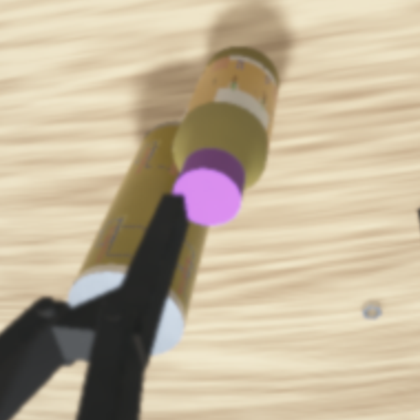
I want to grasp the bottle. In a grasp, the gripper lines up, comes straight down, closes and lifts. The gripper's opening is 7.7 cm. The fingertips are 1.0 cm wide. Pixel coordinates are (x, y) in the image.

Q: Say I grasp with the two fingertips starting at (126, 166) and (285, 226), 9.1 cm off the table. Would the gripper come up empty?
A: Yes.
